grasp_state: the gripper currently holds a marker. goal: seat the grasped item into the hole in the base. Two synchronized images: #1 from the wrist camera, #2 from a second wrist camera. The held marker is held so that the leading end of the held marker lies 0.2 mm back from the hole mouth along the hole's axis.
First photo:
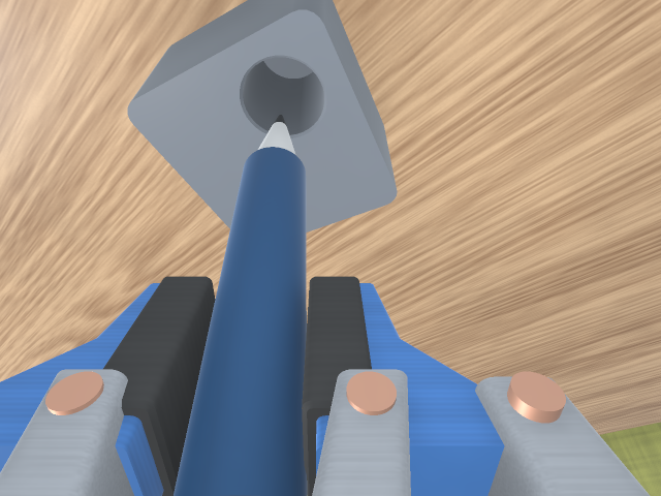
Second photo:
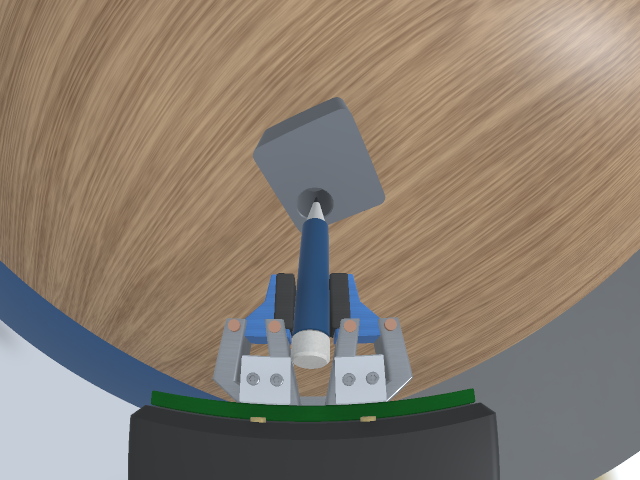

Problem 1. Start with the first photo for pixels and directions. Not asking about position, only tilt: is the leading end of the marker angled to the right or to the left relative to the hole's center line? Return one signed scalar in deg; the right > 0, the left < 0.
-1

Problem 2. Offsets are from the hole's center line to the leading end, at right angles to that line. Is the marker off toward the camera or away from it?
away

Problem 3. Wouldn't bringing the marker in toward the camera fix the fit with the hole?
Yes

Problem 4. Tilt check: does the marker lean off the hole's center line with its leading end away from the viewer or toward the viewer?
away

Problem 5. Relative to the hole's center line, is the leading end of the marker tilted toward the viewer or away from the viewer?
away

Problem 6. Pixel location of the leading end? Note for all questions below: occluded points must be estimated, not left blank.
(280, 117)

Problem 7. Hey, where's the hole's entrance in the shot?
(283, 100)

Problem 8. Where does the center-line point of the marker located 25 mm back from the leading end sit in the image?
(275, 166)

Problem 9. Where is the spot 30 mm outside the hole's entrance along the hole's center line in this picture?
(273, 168)

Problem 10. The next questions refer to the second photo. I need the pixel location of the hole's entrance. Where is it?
(314, 204)

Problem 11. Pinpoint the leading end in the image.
(316, 197)

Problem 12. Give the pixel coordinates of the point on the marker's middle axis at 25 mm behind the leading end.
(315, 224)

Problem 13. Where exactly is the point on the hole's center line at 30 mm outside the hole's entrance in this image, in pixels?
(315, 234)

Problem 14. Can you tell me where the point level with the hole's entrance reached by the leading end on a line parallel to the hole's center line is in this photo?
(316, 197)

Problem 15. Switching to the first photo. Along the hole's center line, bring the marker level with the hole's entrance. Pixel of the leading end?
(280, 116)
